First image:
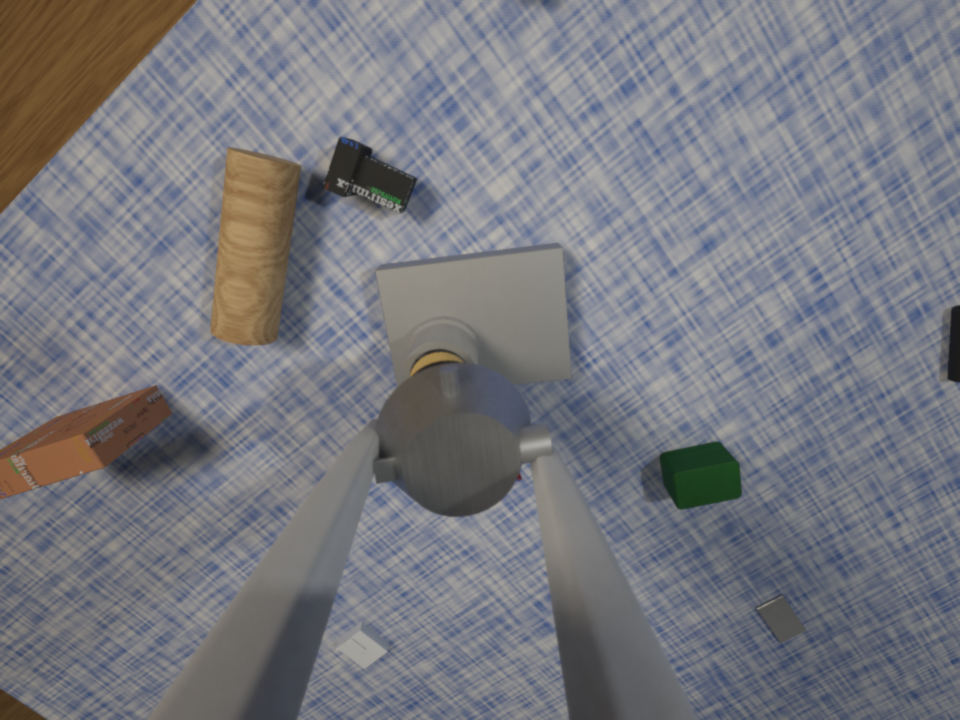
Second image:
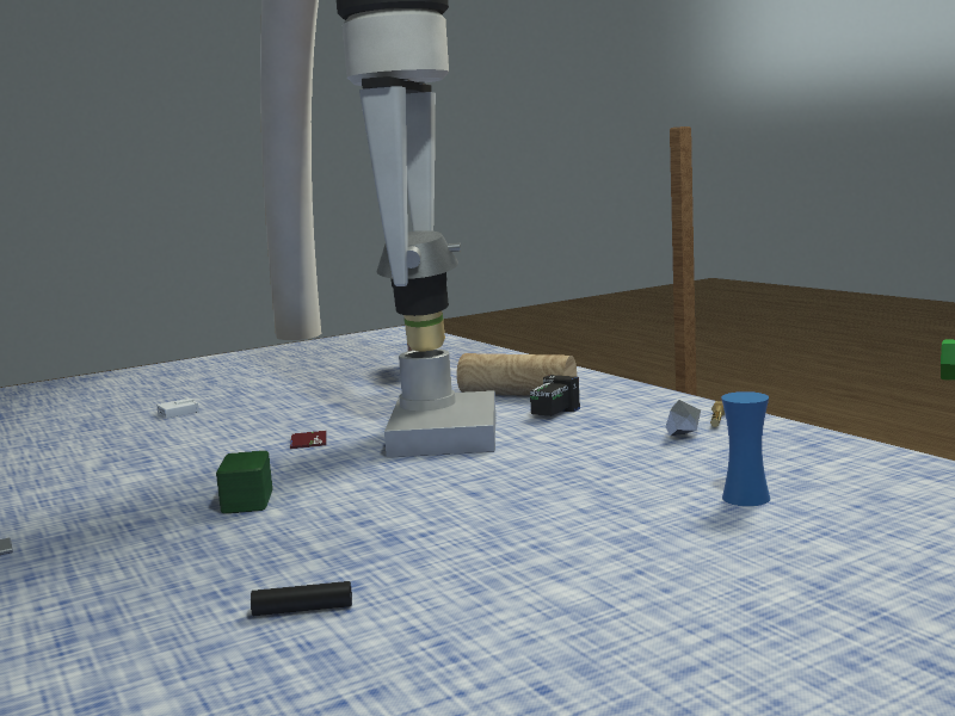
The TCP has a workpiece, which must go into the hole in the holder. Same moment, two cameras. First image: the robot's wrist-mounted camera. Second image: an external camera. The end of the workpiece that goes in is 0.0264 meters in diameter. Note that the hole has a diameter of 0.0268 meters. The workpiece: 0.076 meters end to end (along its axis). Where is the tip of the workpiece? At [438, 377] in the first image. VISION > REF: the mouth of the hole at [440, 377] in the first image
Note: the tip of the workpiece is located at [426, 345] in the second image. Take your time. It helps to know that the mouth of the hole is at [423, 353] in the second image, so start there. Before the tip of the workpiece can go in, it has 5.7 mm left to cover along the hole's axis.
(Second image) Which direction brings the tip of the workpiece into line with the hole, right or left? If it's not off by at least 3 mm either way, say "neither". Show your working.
Tip at [426, 345], hole at [423, 353]
Gap along the axis ≈ 5.7 mm
Pushed straight in, it lands at [427, 353]
Its miss has a component of 3.5 px right
Scale that way ≈ 1.45 px/mm
Offset = 3.5 / 1.45 = 2.4 mm
Answer: neither
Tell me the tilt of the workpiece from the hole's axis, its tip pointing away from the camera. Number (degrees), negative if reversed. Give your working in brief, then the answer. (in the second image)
If it were straight, the workpiece would be seen about 79° from end-on
It's seen about 70° from end-on
Its tail end leans 79 - 70 = 9° closer to the camera, so its tip points farther from the camera
Answer: 9
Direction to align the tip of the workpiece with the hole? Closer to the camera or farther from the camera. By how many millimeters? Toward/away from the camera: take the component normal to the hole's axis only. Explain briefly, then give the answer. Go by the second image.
The second image: tip at [426, 345], hole at [423, 353]
The first image: tip at [438, 377], hole at [440, 377]
Let g be the gap along the axis, d the offset away from the second image's camera, and s the offset to the right in the second image
s ≈ 2.4 mm
In the second image it looks 5.5 mm out along the axis: 0.98 g + 0.19 d = 5.5
In the first image it looks -0.6 mm across the axis (right is positive): -0.92 d - 0.39 s = -0.6
Solving: g = 5.7 mm, d = -0.4 mm
Answer: farther, 0.4 mm
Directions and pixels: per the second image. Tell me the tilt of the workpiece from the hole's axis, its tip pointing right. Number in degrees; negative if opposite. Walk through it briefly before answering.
Tip at [426, 345]
50 mm back along its center line: [418, 275]
If it were straight, that would be at [421, 273]
The difference has a component of 3.0 px left
At about 1.49 px/mm, that's 3.0 / 1.49 = 2.0 mm
Its tail end leans asin(2.0 / 50) = 2° that way, so its tip points right
Answer: 2
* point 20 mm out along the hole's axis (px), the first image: [437, 395]
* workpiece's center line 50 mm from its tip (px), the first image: [452, 428]
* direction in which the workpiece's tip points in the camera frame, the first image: [-0.17, -0.34, 0.93]
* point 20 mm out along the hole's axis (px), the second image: [421, 325]
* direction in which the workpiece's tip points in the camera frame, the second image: [0.09, 0.93, 0.36]
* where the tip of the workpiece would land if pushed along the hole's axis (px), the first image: [439, 372]
